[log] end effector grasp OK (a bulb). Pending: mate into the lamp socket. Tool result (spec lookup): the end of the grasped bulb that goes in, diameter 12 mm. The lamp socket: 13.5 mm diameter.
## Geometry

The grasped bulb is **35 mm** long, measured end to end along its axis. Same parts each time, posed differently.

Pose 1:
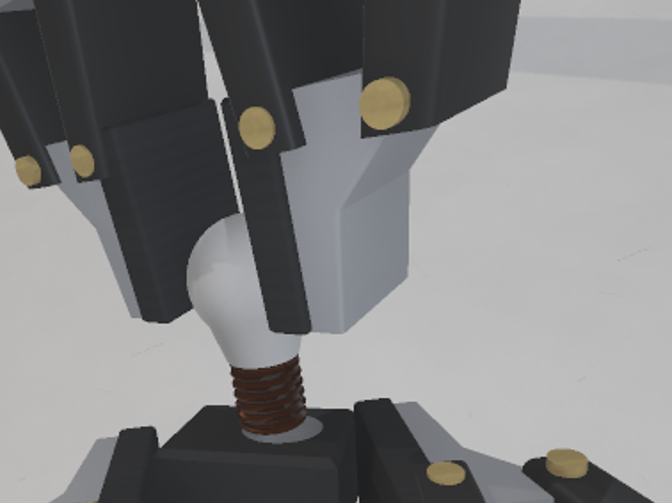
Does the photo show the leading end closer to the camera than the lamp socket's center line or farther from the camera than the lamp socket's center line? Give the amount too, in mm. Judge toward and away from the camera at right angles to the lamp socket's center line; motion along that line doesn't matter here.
1.7 mm farther

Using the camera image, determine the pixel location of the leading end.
(273, 419)

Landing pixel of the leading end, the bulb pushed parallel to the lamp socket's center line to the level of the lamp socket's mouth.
(273, 424)

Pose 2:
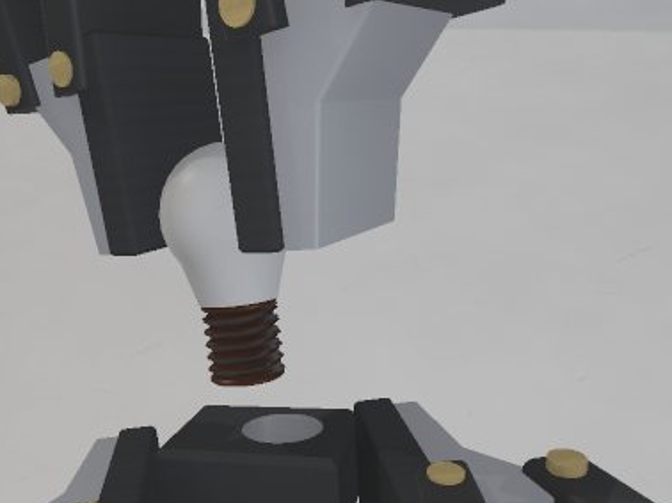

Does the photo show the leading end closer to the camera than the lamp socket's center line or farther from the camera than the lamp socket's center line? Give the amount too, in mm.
5.5 mm closer

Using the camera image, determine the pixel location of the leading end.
(247, 377)

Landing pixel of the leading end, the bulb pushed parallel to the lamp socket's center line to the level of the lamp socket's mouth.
(252, 441)

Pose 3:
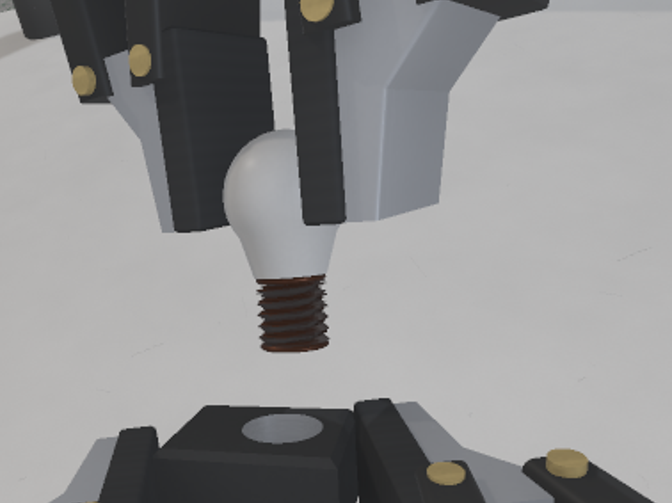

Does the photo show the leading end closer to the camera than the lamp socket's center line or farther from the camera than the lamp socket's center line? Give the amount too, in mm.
4.1 mm farther

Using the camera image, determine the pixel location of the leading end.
(294, 346)

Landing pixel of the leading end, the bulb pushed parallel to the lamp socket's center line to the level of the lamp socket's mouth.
(298, 418)

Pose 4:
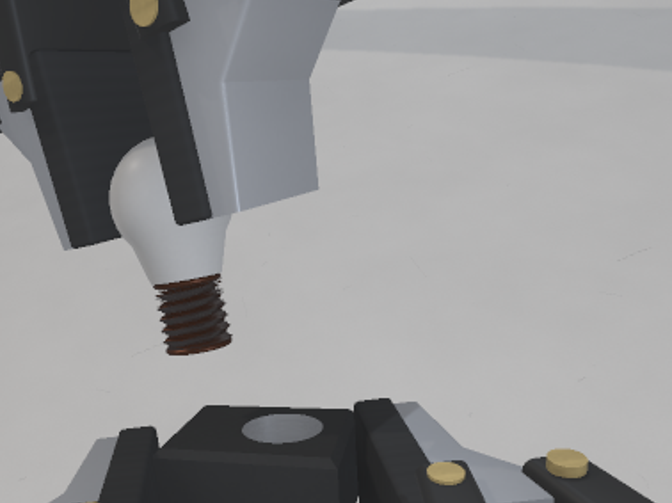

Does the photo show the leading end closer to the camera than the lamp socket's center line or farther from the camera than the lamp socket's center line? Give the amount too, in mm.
4.7 mm farther

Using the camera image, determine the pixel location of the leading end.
(199, 347)

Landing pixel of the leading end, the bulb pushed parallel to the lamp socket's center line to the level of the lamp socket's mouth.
(206, 423)

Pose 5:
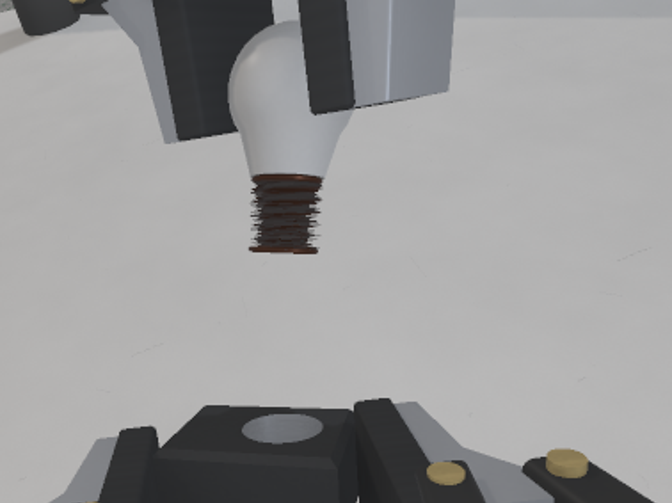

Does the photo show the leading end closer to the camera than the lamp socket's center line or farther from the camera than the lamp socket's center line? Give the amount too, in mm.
5.5 mm farther

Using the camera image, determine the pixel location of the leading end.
(282, 252)

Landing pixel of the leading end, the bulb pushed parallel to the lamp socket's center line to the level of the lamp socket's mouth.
(293, 415)

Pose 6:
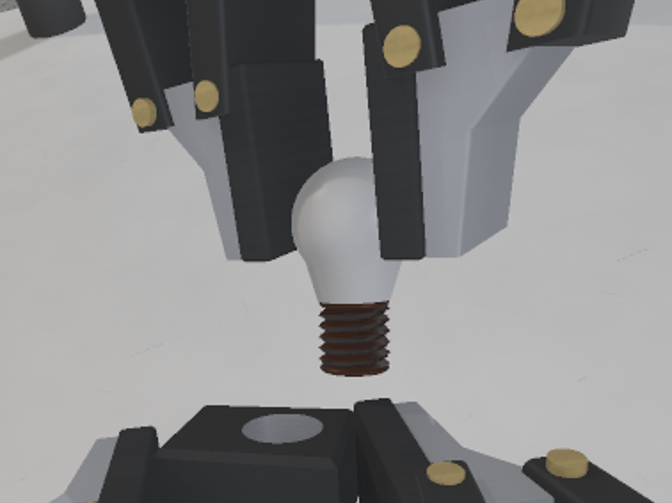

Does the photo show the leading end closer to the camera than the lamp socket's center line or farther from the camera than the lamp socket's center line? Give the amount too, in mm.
6.5 mm farther

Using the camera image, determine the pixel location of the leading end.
(354, 369)

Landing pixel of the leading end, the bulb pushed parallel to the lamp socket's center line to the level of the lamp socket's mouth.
(355, 411)

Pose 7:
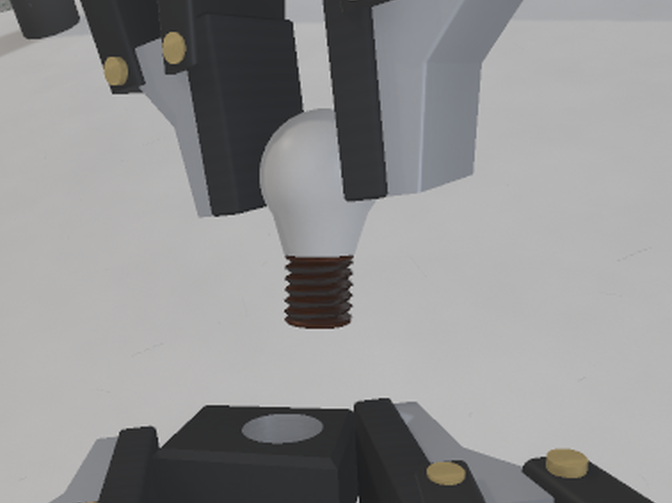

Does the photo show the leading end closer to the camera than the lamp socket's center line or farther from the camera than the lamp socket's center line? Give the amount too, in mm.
9.6 mm farther

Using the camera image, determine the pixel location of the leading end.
(317, 322)

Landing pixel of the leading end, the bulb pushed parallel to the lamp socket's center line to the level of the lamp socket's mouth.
(321, 406)

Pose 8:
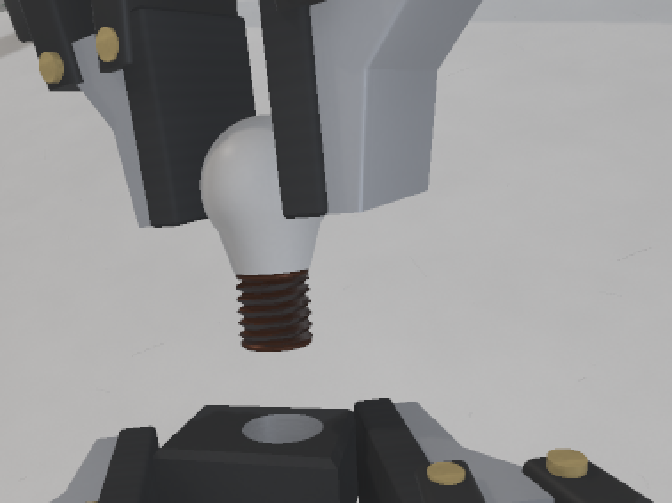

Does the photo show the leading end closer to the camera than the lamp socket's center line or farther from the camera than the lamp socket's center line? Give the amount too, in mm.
0.0 mm

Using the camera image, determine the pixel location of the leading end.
(276, 343)

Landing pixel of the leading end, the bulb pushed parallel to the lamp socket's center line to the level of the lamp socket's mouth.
(282, 427)
